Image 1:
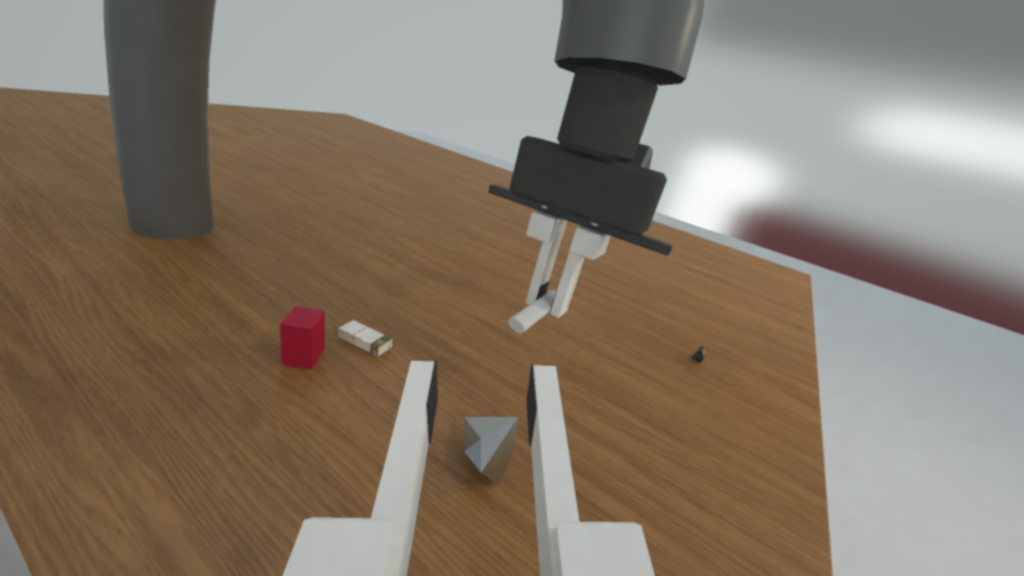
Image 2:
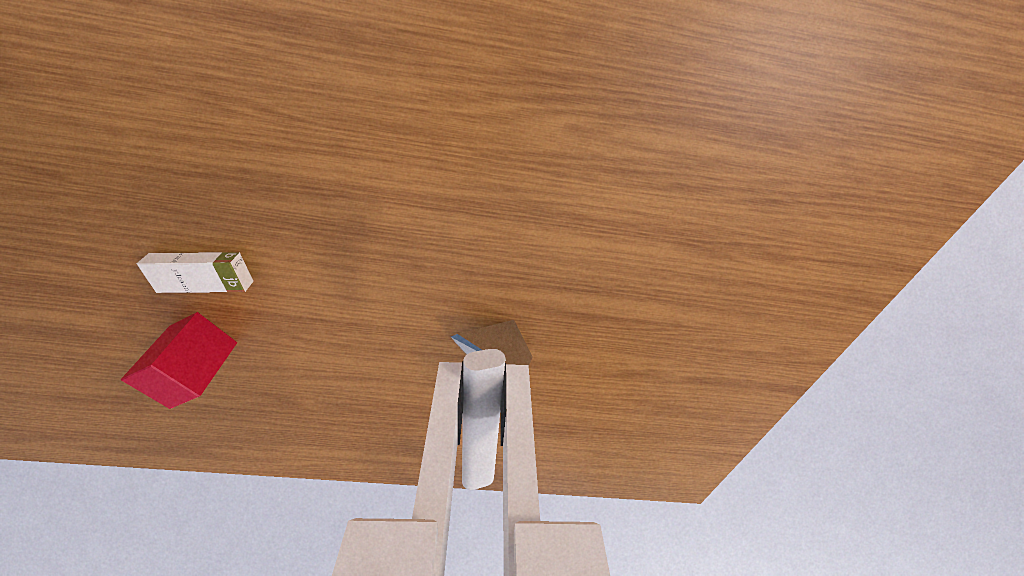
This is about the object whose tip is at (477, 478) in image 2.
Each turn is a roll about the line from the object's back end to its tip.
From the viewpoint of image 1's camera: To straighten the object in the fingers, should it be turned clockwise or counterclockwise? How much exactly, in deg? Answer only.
18° counterclockwise
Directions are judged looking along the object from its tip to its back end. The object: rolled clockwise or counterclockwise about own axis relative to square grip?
clockwise
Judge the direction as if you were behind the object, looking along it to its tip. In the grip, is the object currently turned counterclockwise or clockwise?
counterclockwise
